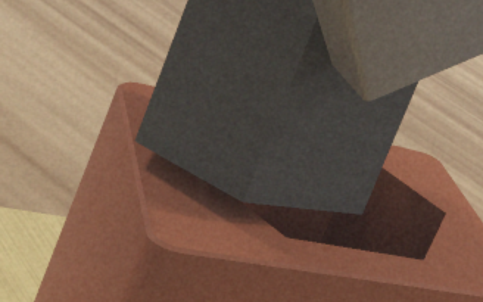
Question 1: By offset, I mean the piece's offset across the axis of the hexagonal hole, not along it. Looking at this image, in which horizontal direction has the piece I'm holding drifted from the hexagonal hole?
To the left.
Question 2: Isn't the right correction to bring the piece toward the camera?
No
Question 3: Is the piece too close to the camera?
Yes.
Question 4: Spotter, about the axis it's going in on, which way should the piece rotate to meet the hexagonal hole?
Clockwise
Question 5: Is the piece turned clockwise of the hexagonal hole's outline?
No.
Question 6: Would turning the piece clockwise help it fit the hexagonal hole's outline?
Yes.
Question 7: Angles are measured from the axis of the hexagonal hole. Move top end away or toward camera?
toward
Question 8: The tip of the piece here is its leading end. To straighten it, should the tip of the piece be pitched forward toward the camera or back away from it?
The tip should be pitched back away from the camera.
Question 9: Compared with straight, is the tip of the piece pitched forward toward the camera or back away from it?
The tip is pitched forward toward the camera.
